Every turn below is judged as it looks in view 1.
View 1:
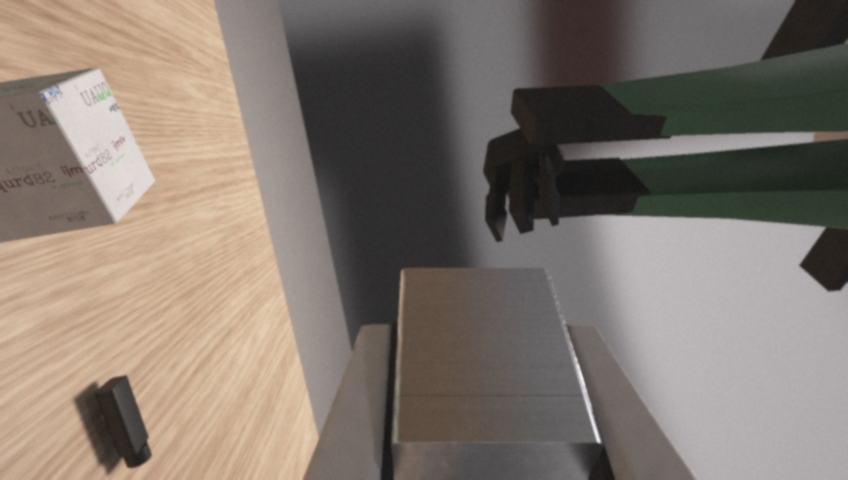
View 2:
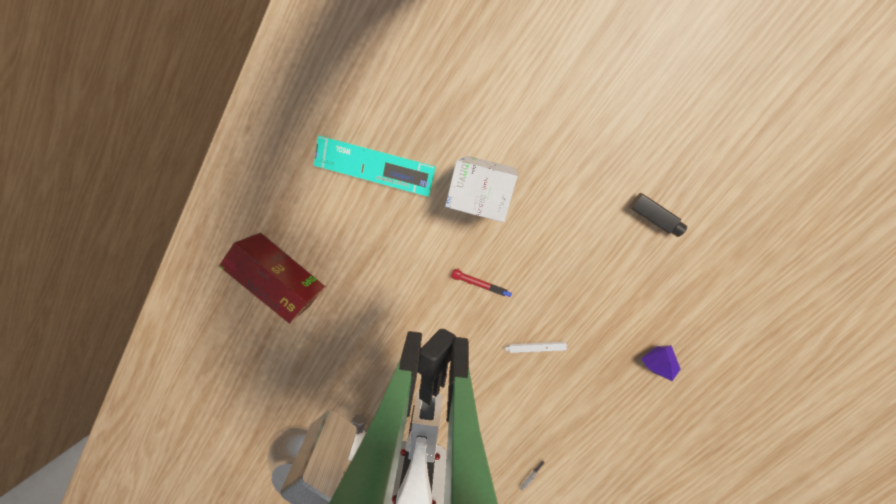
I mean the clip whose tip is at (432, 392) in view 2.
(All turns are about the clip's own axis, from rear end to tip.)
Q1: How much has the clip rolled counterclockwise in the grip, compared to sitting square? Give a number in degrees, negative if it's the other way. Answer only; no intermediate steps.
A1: 29
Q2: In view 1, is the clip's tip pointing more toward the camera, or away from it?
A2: Toward
